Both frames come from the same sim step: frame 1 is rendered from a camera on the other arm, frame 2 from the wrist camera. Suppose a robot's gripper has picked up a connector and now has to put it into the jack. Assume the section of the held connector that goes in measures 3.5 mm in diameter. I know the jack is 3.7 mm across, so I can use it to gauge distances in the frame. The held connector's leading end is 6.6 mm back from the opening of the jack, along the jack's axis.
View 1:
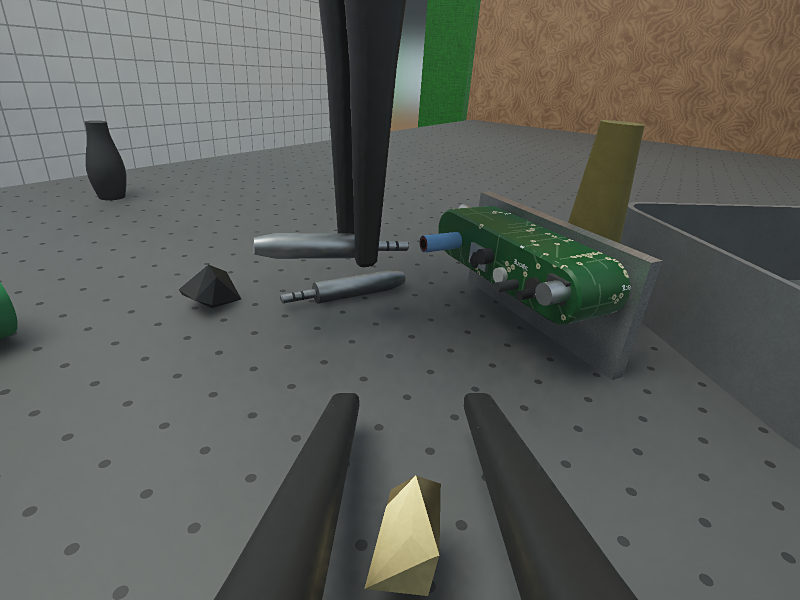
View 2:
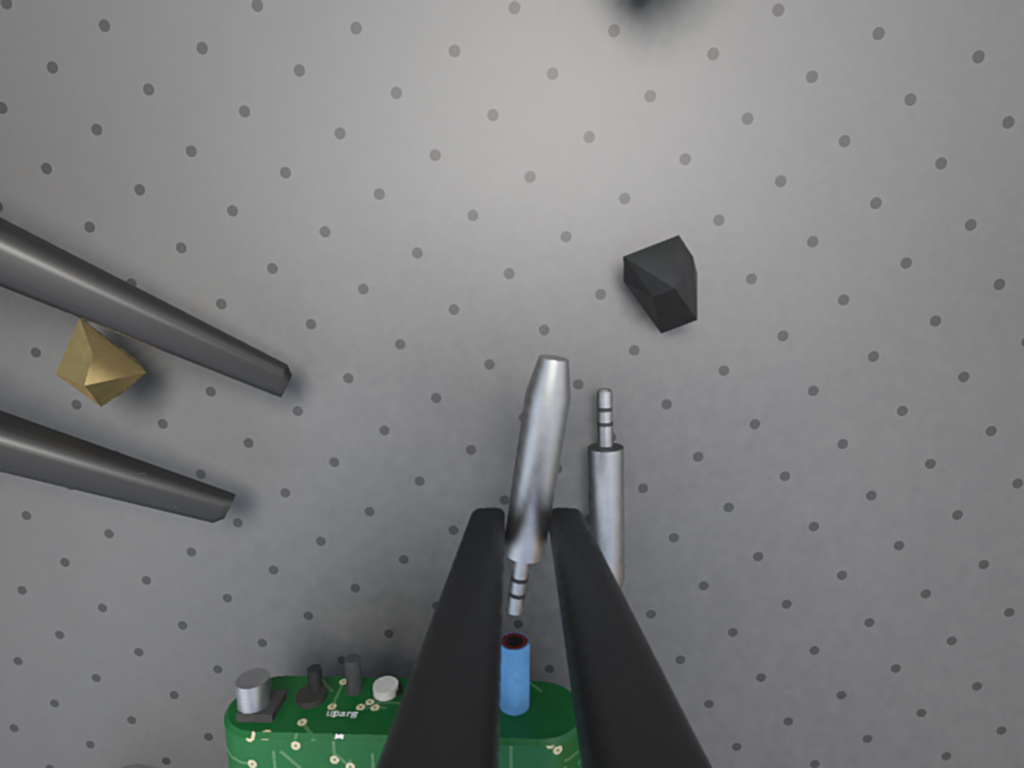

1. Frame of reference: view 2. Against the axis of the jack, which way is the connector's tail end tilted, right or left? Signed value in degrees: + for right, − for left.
8

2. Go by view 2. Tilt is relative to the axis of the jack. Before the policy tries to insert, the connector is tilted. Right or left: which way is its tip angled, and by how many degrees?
Left, 8 degrees

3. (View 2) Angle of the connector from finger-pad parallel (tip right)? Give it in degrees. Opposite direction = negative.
-8

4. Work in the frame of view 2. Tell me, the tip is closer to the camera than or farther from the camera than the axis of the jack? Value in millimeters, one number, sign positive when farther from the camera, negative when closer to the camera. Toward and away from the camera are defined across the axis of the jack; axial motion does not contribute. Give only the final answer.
0.0

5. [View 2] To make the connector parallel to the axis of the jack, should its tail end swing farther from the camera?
yes

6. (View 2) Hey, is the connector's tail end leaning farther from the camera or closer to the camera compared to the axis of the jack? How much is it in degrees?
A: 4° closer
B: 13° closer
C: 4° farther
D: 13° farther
A
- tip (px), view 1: [407, 246]
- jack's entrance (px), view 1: [423, 244]
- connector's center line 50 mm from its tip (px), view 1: [265, 246]
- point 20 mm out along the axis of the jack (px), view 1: [374, 250]
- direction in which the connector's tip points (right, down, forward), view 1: [0.93, -0.04, 0.35]
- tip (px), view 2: [514, 612]
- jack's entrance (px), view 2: [514, 640]
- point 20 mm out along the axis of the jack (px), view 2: [514, 551]
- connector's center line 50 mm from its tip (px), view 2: [550, 377]
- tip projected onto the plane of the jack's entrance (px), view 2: [514, 641]
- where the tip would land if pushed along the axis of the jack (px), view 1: [423, 244]

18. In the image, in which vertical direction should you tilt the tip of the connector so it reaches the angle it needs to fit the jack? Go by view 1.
Up

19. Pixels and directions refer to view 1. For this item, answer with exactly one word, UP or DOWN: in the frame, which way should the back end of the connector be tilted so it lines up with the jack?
DOWN
